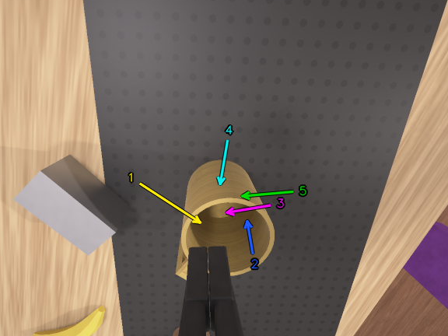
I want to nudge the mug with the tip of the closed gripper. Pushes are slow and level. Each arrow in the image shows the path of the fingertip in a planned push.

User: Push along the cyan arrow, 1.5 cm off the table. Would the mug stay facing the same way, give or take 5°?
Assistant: Yes.
